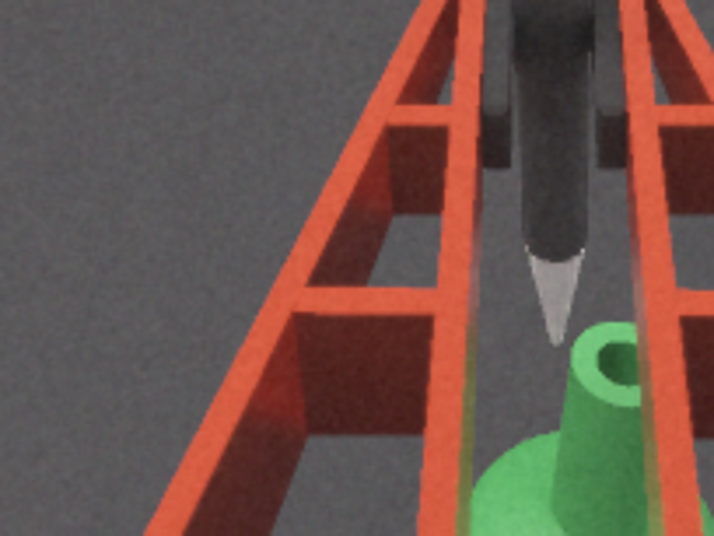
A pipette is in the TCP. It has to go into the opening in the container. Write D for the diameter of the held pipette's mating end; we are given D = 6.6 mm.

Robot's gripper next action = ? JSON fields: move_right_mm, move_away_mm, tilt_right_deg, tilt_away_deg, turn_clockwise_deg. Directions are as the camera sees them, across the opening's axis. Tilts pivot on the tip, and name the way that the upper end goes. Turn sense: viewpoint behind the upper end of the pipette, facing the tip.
{"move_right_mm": 8.4, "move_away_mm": 11.2, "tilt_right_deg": 3, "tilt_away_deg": 20, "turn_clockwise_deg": 0}
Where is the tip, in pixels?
[556, 339]
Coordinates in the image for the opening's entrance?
[624, 363]
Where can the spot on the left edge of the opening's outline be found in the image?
[596, 357]
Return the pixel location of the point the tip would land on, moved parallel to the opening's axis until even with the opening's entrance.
[545, 420]
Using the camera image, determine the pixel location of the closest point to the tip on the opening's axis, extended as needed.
[637, 284]
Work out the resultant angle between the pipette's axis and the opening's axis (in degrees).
20.2°
